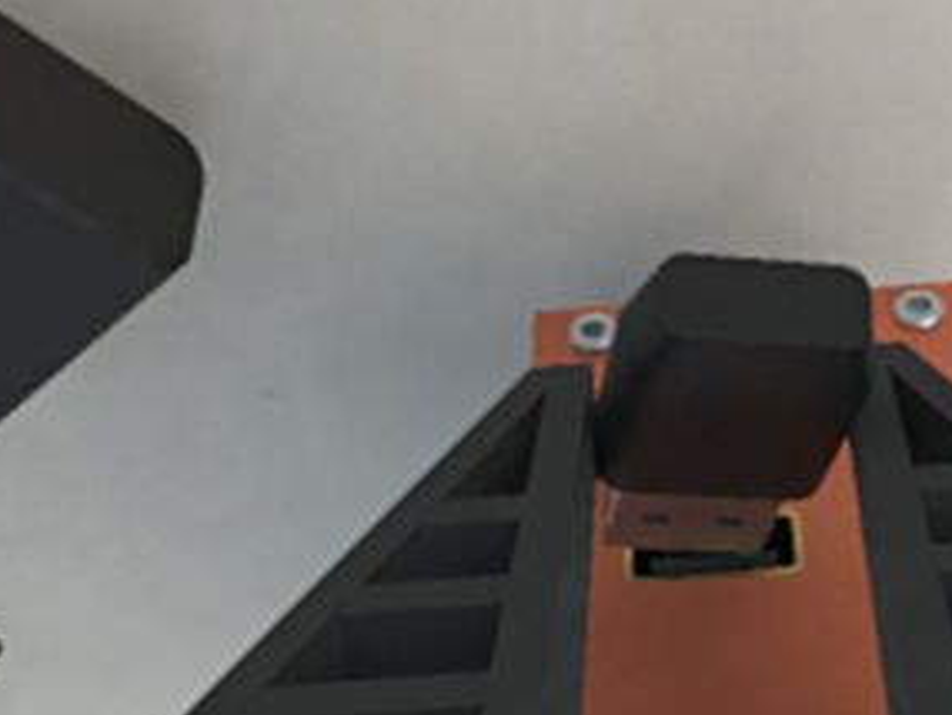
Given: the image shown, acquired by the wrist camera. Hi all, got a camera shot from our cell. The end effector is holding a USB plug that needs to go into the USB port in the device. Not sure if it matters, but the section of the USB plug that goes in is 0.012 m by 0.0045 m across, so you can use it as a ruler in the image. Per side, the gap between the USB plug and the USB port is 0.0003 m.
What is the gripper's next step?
Swing the USB plug's rear end 12° left and 15° away from the camera, pivoting on its tip. Move the USB plug 2 mm right. Then guide it straight in.
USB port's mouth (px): (713, 546)
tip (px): (680, 523)
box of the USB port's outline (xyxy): [630, 514, 797, 579]
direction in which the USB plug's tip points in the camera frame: [-0.19, 0.38, 0.90]
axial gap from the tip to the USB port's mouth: 3 mm
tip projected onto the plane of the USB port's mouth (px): (683, 548)
